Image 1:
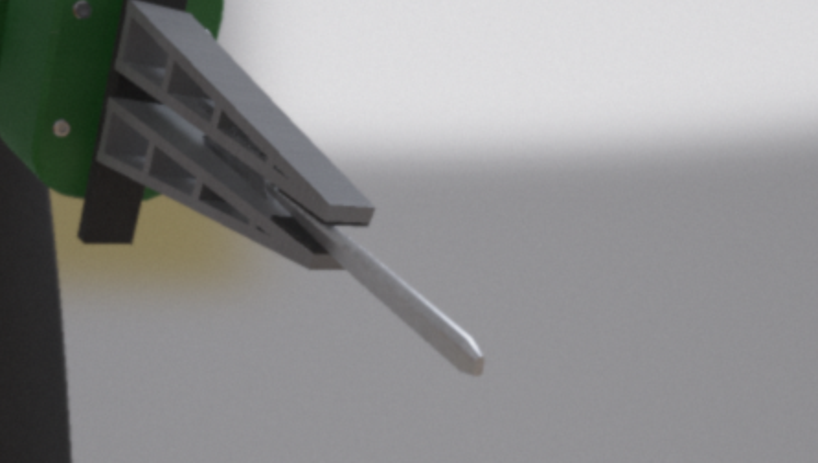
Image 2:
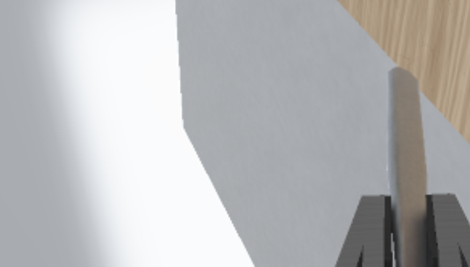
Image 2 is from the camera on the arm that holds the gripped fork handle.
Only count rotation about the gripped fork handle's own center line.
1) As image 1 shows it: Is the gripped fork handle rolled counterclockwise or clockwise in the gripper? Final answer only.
counterclockwise

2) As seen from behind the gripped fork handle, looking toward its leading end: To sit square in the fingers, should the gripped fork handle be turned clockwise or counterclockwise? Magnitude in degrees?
27.4° counterclockwise

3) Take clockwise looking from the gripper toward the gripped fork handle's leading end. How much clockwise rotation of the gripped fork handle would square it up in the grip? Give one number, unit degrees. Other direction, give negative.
-27.4

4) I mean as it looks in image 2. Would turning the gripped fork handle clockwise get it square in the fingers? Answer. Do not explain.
no

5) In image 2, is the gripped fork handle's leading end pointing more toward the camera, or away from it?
away
